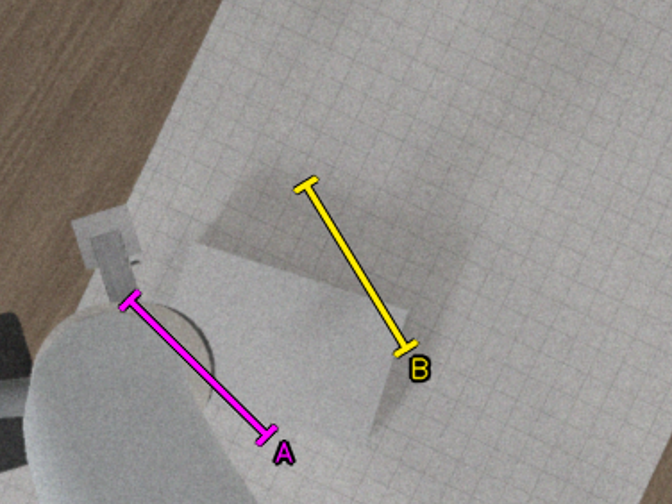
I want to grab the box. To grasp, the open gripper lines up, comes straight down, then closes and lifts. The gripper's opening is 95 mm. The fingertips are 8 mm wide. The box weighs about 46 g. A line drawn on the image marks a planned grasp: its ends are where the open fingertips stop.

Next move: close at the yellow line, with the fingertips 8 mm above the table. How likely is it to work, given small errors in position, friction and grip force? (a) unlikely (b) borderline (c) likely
a
